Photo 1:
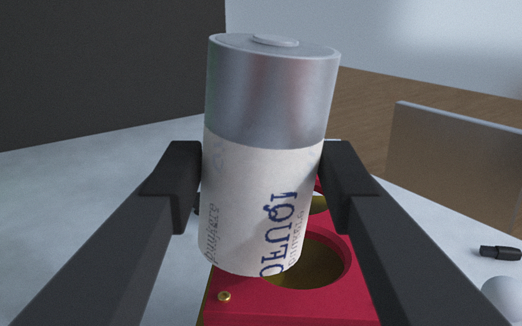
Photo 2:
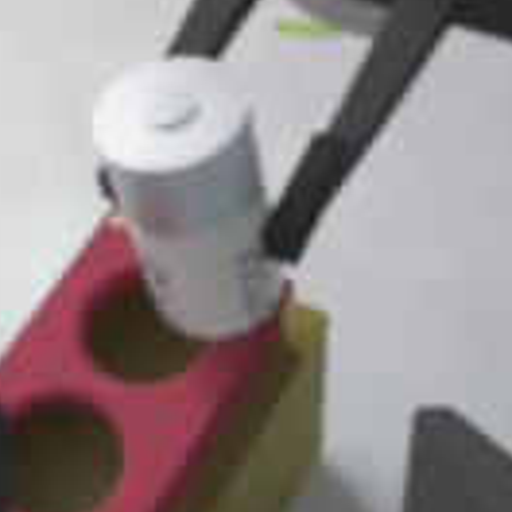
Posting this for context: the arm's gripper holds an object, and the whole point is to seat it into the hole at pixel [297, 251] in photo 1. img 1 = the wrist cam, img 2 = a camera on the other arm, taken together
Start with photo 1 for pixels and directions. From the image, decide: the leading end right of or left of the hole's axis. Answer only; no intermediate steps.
left
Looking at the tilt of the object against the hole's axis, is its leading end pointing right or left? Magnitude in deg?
left, 7°
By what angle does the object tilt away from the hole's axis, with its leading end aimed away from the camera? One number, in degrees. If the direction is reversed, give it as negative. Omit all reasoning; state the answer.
1
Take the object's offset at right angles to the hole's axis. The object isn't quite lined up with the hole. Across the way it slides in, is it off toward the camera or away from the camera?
toward
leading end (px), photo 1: (249,241)
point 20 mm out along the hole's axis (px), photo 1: (299,203)
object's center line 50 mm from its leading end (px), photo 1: (269,86)
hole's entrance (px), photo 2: (146,324)
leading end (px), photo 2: (219,283)
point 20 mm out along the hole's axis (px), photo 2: (135,284)
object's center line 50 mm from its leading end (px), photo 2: (179,146)
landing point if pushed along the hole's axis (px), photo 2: (223,310)
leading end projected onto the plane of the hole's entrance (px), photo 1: (250,274)
